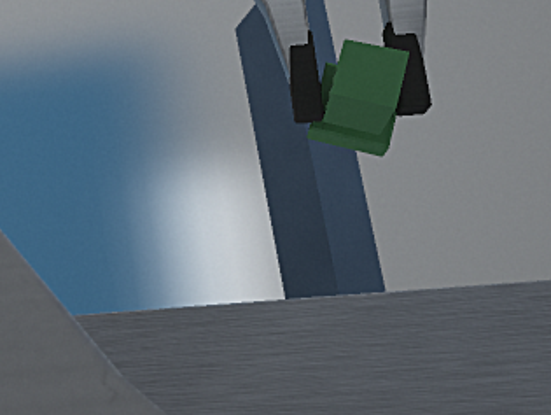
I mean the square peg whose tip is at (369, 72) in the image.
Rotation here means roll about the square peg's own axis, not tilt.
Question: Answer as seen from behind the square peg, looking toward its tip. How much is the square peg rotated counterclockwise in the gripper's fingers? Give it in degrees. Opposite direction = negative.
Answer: +20
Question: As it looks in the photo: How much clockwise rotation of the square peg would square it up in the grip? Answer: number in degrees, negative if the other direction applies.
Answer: -20
